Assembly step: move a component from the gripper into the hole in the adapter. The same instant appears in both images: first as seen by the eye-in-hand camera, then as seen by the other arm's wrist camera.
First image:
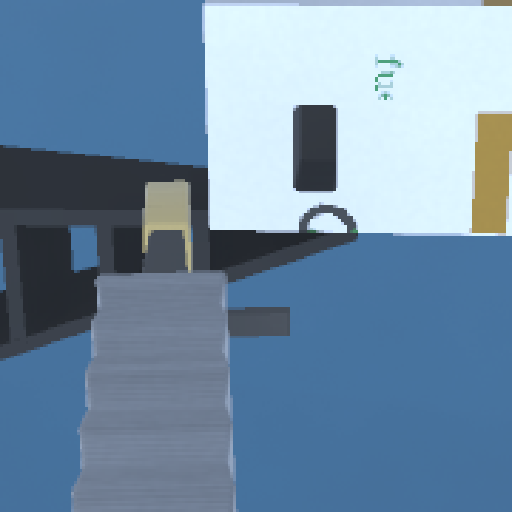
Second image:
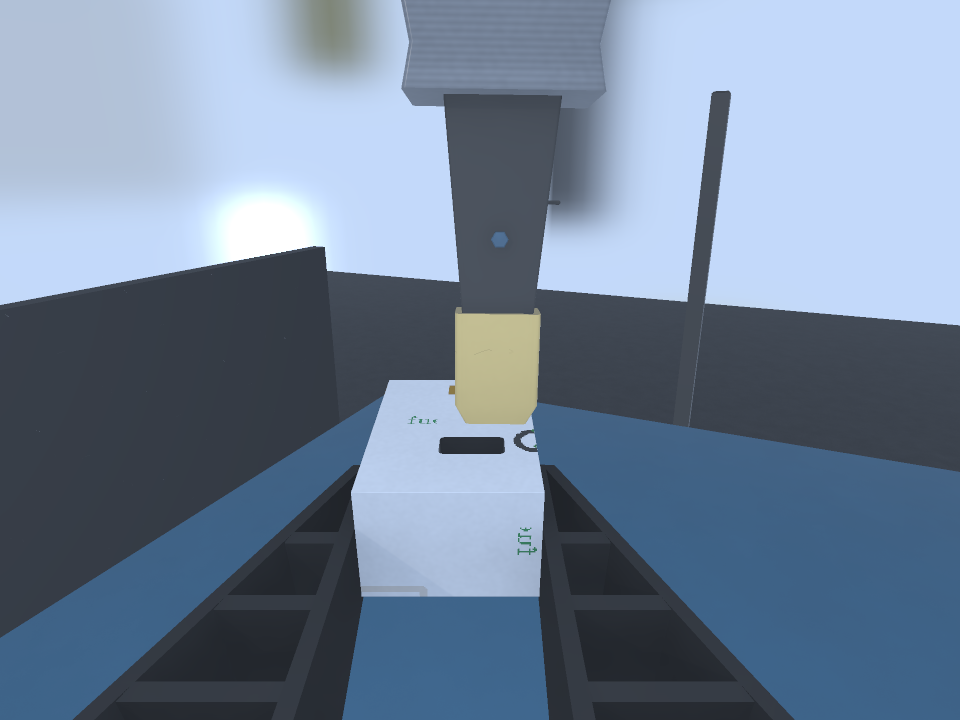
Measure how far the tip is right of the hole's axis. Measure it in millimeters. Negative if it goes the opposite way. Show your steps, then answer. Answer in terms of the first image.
Tip at (169, 215), hole at (315, 149)
Gap along the axis ≈ 11.0 mm
Pushed straight in, it lands at (185, 173)
Its miss has a component of 117.7 px left
Scale that way ≈ 10.24 px/mm
Offset = 117.7 / 10.24 = 11.5 mm
Final answer: -11.5
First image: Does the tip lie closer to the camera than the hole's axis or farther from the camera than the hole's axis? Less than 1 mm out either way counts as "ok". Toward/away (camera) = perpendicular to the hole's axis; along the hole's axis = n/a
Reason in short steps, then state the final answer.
The first image: tip at (169, 215), hole at (315, 149)
The second image: tip at (495, 418), hole at (471, 445)
Let g be the gap along the axis, d the offset away from the first image's camera, and s the offset to the right in the first image
s ≈ -11.5 mm
In the first image it looks 8.5 mm out along the axis: 0.35 g + 0.93 d + 0.1 s = 8.5
In the second image it looks 2.8 mm out along the axis: 0.85 g - 0.16 d + 0.5 s = 2.8
Solving: g = 11.2 mm, d = 6.2 mm
Final answer: Farther
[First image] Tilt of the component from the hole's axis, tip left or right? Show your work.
Tip at (169, 215)
30 mm back along its center line: (165, 368)
If it were straight, that would be at (112, 363)
The difference has a component of 52.2 px right
At about 13.01 px/mm, that's 52.2 / 13.01 = 4.0 mm
Its tail end leans asin(4.0 / 30) = 8° that way, so its tip points left
Final answer: Left
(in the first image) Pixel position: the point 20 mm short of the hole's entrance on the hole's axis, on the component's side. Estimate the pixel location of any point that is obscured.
(299, 229)
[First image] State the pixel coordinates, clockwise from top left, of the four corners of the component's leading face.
(151, 184), (183, 183), (186, 246), (154, 247)
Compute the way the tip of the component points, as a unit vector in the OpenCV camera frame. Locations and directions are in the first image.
[-0.01, -0.49, 0.87]
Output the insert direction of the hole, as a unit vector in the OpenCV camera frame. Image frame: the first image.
[0.13, -0.48, 0.87]
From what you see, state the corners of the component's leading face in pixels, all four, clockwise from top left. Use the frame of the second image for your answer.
(465, 413), (523, 414), (526, 424), (464, 423)
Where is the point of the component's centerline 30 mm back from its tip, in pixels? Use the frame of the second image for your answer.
(501, 115)
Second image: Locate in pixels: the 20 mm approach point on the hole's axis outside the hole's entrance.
(470, 302)
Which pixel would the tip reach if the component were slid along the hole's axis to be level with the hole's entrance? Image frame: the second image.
(494, 504)
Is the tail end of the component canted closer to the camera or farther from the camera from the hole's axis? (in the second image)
Farther
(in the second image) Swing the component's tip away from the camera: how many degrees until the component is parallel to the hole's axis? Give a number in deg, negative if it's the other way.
8
